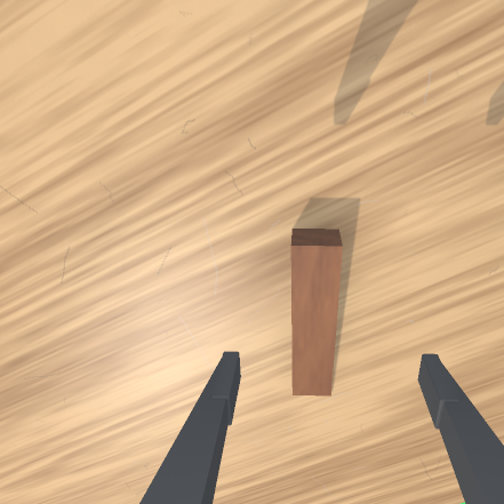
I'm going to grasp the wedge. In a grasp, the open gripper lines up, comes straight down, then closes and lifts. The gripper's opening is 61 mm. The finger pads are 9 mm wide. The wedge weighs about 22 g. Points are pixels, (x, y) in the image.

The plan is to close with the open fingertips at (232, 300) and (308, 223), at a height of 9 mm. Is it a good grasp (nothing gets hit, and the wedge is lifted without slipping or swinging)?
No
